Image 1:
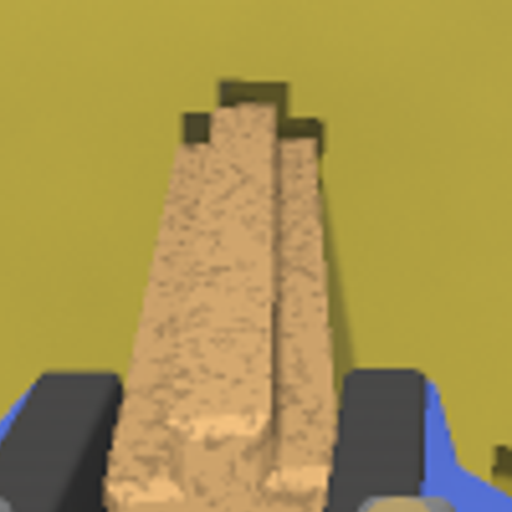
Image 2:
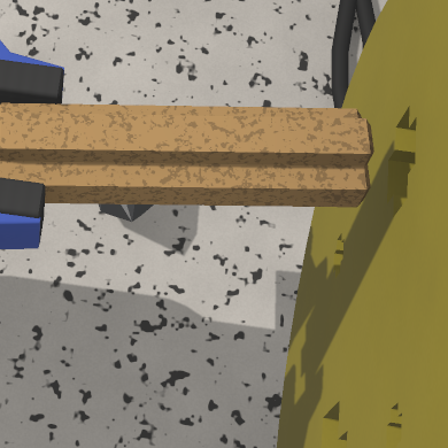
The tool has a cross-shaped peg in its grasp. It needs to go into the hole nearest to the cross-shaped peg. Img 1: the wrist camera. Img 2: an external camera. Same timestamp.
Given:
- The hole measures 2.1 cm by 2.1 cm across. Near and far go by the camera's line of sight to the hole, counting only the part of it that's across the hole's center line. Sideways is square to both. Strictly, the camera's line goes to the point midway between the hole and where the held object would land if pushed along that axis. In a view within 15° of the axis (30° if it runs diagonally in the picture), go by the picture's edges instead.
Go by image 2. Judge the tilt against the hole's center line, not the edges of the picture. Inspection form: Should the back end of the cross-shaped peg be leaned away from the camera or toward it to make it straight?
The back end should be leaned 3.8° away from the camera.
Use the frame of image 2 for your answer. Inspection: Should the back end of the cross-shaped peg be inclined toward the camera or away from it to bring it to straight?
The back end should be inclined 3.8° away from the camera.
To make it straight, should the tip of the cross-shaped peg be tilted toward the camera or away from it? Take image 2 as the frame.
The tip should be tilted 3.8° toward the camera.
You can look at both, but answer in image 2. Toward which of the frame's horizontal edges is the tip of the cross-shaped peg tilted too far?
Toward the top edge
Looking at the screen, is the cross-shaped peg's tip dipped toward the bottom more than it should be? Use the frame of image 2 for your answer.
No
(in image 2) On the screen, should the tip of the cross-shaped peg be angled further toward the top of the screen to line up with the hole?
No
